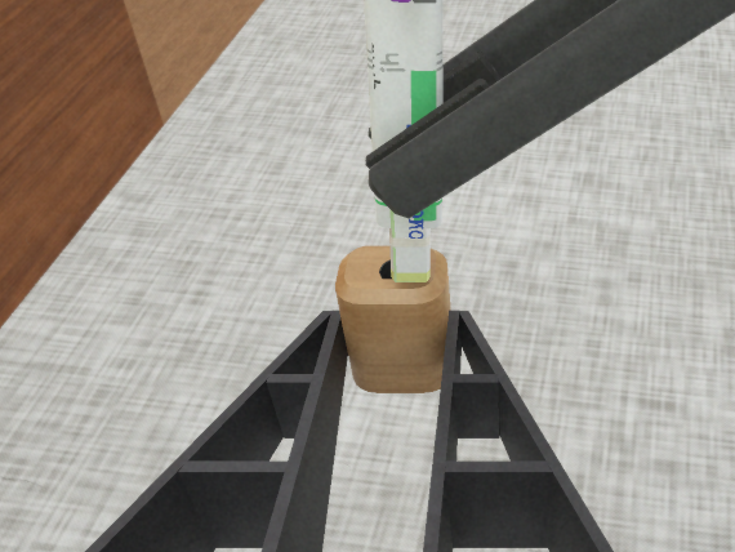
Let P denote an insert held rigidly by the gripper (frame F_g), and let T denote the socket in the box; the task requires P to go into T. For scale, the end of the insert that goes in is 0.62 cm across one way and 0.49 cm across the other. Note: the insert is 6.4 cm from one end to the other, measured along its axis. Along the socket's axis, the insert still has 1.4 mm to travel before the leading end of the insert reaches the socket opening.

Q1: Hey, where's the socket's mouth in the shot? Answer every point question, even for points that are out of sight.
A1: (400, 270)
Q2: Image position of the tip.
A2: (410, 276)
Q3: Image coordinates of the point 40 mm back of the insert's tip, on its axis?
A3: (404, 22)
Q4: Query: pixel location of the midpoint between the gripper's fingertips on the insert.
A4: (386, 167)
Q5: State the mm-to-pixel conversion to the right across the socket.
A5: 6.2
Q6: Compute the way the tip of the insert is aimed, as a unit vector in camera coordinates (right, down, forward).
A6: [-0.06, 0.76, 0.65]
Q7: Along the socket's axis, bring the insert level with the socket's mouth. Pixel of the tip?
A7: (411, 282)
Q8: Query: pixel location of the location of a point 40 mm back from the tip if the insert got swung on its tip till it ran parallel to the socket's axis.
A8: (382, 34)
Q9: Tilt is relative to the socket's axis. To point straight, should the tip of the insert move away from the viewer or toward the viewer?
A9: away
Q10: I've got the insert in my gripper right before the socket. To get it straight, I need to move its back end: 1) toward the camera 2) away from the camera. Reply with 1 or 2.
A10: 1
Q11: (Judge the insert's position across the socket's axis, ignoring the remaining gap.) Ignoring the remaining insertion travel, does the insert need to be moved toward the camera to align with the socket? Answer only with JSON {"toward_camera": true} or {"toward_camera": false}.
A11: {"toward_camera": false}
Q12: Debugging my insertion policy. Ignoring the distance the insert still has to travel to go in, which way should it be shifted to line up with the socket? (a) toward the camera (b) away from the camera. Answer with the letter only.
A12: b
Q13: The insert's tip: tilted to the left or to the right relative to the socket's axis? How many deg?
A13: Left, 4°
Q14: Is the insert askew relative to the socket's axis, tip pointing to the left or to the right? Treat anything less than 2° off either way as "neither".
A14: Left
